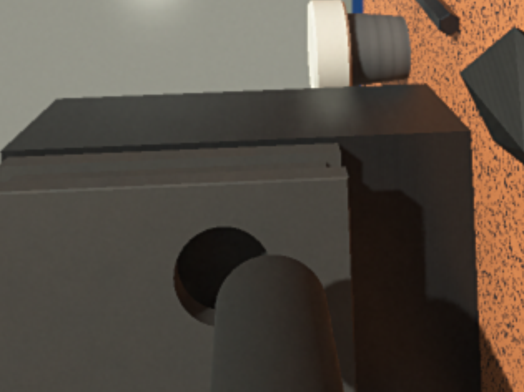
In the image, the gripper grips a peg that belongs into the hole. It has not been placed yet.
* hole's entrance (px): (223, 276)
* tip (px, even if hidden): (271, 303)

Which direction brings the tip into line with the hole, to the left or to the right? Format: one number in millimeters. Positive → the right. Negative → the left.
-9

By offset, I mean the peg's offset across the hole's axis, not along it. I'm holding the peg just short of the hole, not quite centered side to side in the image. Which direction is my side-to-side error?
Rightward.
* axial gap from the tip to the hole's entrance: 15 mm
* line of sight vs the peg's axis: 33 degrees

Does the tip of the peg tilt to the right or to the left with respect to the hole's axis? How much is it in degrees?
left, 1 degree
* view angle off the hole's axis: 28 degrees
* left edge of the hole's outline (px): (173, 275)
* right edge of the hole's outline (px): (273, 278)
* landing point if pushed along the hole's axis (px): (270, 259)

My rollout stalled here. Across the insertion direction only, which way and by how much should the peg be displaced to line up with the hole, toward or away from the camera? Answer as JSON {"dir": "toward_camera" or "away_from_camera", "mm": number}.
{"dir": "away_from_camera", "mm": 4}

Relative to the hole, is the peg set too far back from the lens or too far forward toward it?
Too far forward toward the lens, 4 mm.

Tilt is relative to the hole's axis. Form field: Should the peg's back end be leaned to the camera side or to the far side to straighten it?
The back end should be leaned 3° to the camera side.

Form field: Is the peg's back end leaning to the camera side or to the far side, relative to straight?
The back end leans 3° to the far side.
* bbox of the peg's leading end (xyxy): [225, 258, 316, 348]
